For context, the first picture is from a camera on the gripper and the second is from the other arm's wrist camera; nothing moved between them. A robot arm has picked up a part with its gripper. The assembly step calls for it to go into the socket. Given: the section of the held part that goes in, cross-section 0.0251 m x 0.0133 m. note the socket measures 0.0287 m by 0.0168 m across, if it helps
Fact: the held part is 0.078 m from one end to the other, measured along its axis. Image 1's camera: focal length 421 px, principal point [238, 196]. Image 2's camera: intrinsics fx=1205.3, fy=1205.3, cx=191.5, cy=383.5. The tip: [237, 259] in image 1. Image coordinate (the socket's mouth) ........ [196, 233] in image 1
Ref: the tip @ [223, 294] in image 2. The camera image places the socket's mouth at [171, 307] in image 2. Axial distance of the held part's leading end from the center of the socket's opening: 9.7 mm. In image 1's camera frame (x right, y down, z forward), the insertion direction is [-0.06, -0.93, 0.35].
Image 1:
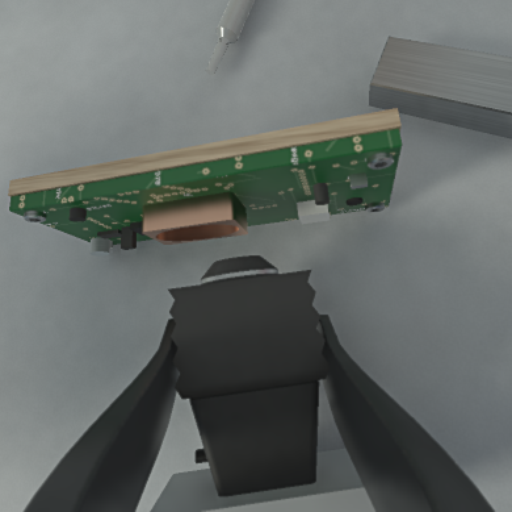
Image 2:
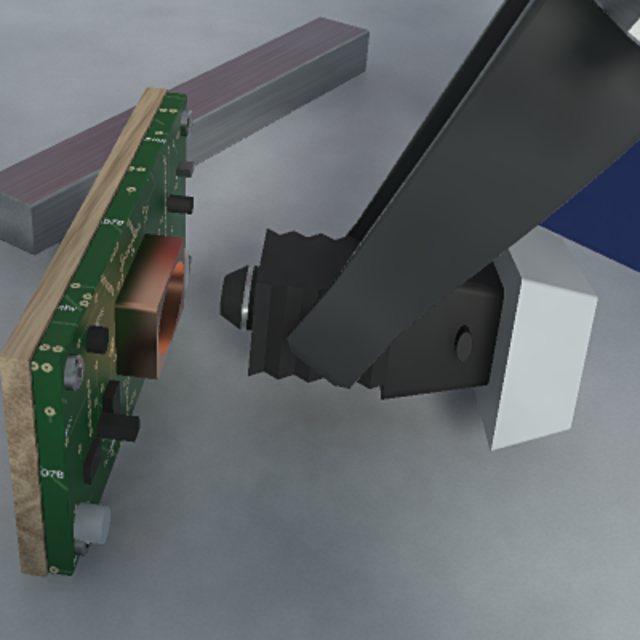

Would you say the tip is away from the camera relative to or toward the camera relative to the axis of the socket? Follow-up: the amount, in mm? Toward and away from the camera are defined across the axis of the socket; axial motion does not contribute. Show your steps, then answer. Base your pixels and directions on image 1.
Image 1: tip at [237, 259], socket at [196, 233]
Image 2: tip at [223, 294], socket at [171, 307]
Let g be the gap along the axis, d the offset away from image 1's camera, and s the offset to the right in image 1
s ≈ 12.9 mm
In image 1 it looks 9.0 mm out along the axis: 0.96 g + 0.27 d - 0.01 s = 9.0
In image 2 it looks -4.2 mm across the axis (down is positive): 0.96 d - 0.28 s = -4.2
Solving: g = 9.7 mm, d = -0.6 mm
So: Toward, 0.6 mm

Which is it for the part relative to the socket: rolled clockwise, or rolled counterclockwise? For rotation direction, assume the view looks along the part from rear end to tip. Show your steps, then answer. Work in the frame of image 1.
Across its tip, its midline runs from [213, 262] to [260, 256]
Matched to the socket, that would run from [215, 263] to [260, 255]
So it's rolled about 14° clockwise
So: Clockwise

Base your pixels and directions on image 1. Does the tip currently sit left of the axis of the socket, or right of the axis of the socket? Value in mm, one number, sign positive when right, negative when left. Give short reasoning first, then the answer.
Tip at [237, 259], socket at [196, 233]
Gap along the axis ≈ 9.7 mm
Pushed straight in, it lands at [235, 230]
Its miss has a component of 38.7 px right
Scale that way ≈ 3.01 px/mm
Offset = 38.7 / 3.01 = 12.9 mm
So: 12.9

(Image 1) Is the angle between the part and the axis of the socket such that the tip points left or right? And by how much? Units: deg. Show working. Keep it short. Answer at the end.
Tip at [237, 259]
50 mm back along its center line: [259, 432]
If it were straight, that would be at [248, 433]
The difference has a component of 11.7 px right
At about 3.51 px/mm, that's 11.7 / 3.51 = 3.3 mm
Its rear end leans asin(3.3 / 50) = 4° that way, so its tip points left
So: Left, 4°
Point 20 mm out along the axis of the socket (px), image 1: [198, 294]
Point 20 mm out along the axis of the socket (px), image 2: [260, 317]
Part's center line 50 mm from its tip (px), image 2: [440, 316]
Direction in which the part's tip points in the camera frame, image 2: [-0.99, -0.10, 0.08]
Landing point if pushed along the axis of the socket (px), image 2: [182, 290]
